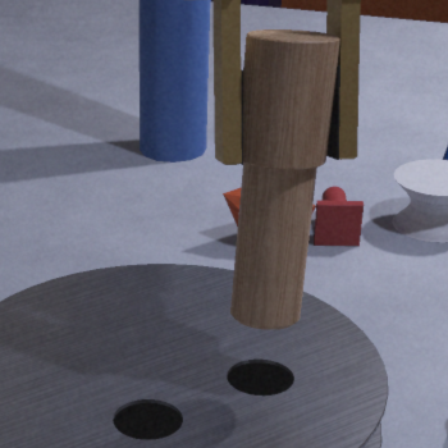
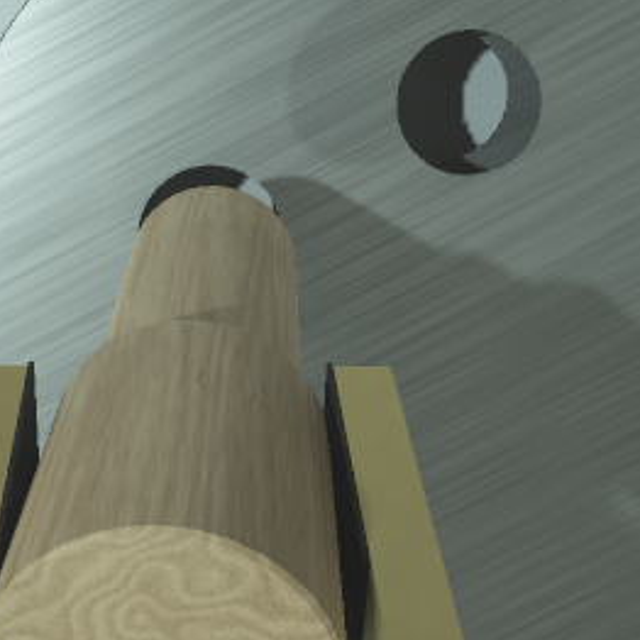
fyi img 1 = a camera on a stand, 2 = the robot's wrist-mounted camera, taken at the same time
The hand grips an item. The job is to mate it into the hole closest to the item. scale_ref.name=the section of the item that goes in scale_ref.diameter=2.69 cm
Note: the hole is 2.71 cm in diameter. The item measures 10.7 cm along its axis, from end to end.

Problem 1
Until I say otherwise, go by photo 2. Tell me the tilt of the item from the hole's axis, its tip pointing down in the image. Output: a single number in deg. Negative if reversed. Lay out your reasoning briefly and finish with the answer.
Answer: Tip at (214, 260)
50 mm back along its center line: (197, 396)
If it were straight, that would be at (225, 337)
The difference has a component of 61.3 px down in the image
At about 7.62 px/mm, that's 61.3 / 7.62 = 8.0 mm
Its tail end leans asin(8.0 / 50) = 9° that way, so its tip points up in the image
Answer: -9
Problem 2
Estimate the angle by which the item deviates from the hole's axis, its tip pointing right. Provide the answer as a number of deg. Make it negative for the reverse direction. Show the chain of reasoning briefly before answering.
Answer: Tip at (214, 260)
50 mm back along its center line: (197, 396)
If it were straight, that would be at (225, 337)
The difference has a component of 28.3 px left
At about 7.85 px/mm, that's 28.3 / 7.85 = 3.6 mm
Its tail end leans asin(3.6 / 50) = 4° that way, so its tip points right
Answer: 4
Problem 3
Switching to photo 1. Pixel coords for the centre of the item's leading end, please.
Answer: (264, 319)
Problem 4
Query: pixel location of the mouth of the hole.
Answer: (260, 377)
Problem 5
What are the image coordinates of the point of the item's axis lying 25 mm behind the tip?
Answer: (270, 257)
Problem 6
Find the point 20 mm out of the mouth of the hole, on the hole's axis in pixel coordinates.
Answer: (262, 334)
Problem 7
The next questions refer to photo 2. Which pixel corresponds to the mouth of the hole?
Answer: (210, 237)
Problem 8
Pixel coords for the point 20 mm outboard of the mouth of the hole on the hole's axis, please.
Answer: (213, 257)
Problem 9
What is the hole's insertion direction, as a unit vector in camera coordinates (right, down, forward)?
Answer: [-0.03, -0.14, 0.99]
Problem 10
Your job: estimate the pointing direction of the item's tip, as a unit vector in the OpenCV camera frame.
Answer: [0.05, -0.30, 0.95]
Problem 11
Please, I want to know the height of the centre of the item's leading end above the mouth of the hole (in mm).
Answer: 27.7 mm
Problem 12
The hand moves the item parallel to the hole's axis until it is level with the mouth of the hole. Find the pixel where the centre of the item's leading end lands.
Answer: (210, 231)
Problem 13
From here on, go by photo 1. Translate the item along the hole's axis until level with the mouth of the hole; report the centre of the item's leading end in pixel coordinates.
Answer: (261, 378)
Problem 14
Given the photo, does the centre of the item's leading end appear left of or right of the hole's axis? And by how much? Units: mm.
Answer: Right, 0.3 mm
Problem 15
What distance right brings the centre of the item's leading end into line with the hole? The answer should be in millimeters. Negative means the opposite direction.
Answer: -0.3
